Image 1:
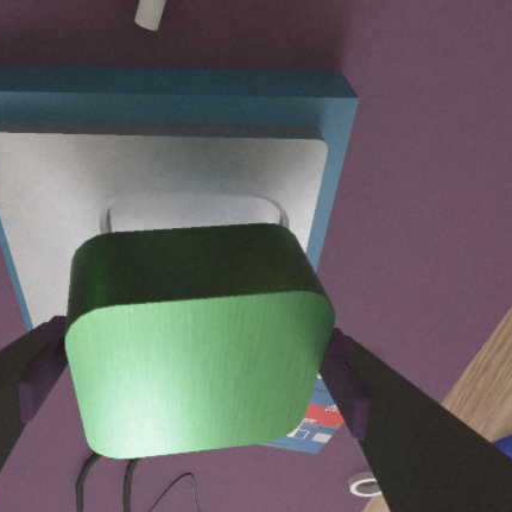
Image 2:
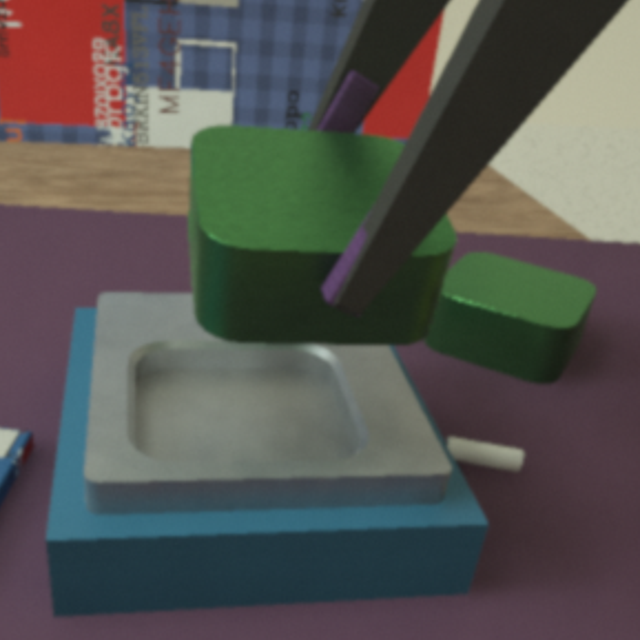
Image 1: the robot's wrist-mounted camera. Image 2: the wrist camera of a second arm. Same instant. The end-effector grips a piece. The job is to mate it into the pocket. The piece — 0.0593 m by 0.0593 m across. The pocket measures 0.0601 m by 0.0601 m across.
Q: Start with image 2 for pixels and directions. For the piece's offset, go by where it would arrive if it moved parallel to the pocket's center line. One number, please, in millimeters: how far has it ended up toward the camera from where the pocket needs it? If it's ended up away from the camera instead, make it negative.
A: -3.2 mm

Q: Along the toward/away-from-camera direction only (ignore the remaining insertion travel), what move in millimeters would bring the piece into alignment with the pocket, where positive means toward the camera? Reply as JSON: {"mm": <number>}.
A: {"mm": 3.2}

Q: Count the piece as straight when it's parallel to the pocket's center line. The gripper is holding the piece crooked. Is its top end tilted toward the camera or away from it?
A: toward

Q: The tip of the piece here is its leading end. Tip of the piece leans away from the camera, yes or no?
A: Yes

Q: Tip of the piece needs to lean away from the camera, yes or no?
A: No

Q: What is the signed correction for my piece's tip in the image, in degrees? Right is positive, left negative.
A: 2°

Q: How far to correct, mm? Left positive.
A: 13.7 mm
